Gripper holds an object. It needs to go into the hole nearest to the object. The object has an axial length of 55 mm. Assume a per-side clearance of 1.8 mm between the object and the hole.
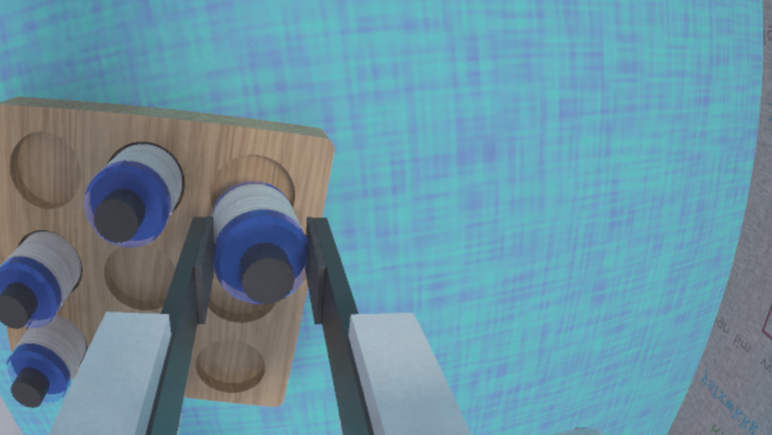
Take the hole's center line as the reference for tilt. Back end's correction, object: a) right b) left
b

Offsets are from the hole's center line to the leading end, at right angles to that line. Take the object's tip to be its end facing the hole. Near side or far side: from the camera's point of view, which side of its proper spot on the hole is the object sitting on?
Far side

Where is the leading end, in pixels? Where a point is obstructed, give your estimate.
(251, 218)

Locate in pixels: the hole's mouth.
(252, 195)

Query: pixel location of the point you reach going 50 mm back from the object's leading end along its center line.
(266, 275)

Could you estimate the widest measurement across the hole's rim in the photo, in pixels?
85 px

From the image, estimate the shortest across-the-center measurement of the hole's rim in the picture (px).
80 px

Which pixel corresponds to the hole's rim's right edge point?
(294, 197)

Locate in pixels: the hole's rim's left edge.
(210, 193)

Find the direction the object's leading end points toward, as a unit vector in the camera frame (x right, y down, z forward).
[-0.14, -0.38, 0.92]

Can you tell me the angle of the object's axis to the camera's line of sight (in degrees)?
23°

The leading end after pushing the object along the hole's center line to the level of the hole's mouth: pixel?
(252, 207)
